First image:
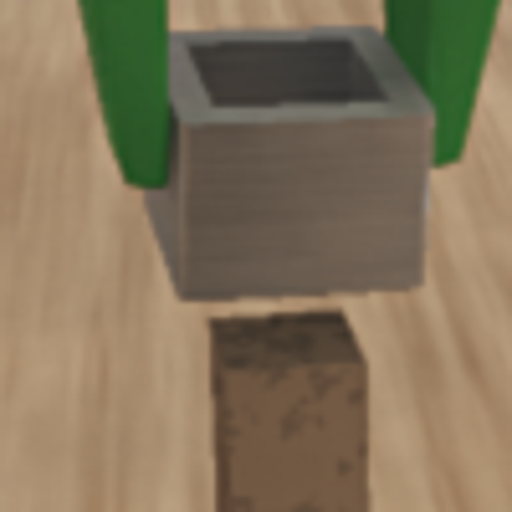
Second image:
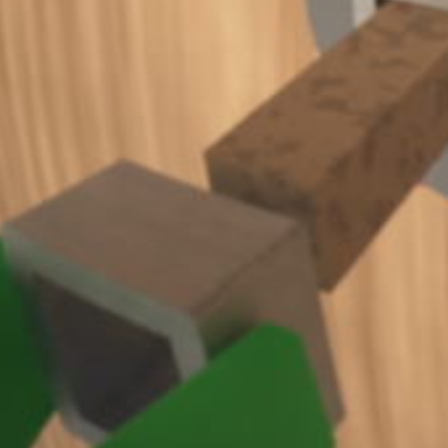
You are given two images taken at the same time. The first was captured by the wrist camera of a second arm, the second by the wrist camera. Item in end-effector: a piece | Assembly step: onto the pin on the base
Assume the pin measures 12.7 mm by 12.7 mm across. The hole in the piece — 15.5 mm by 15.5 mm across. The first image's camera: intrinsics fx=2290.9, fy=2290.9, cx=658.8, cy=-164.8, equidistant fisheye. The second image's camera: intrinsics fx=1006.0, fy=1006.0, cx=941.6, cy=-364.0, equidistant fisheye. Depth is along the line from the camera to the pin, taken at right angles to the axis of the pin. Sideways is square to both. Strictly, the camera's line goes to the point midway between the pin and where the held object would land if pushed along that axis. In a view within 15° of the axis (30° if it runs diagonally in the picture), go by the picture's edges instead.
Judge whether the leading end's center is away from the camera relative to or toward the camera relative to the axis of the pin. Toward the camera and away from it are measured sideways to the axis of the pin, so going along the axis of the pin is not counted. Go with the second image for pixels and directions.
Away

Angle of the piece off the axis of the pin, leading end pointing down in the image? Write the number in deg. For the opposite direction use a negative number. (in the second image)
5

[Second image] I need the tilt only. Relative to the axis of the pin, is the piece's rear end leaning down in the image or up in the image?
Up

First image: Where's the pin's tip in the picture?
x=286, y=339

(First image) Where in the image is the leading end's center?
x=278, y=243

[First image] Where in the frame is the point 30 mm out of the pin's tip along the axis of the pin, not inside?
x=280, y=21

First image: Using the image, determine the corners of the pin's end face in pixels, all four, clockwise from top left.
x=208, y=317, x=342, y=308, x=368, y=361, x=226, y=372

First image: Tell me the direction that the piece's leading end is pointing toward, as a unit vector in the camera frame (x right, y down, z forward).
[-0.09, 0.96, 0.26]

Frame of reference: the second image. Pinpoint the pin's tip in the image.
x=265, y=225

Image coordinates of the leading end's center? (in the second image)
x=228, y=292

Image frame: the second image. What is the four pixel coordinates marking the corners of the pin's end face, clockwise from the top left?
x=202, y=151, x=311, y=189, x=330, y=294, x=224, y=256

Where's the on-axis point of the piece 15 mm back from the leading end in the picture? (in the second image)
x=132, y=371

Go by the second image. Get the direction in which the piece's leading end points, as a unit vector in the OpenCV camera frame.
[-0.03, 0.07, 1.00]

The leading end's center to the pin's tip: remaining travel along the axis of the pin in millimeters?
8 mm

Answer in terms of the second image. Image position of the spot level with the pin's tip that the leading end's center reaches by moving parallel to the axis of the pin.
x=270, y=246

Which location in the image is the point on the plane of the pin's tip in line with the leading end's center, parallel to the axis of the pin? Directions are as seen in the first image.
x=280, y=328

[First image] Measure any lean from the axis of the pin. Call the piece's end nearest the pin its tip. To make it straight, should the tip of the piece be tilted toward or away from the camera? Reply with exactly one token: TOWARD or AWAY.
TOWARD

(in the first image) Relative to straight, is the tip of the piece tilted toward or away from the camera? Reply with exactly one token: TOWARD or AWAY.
AWAY
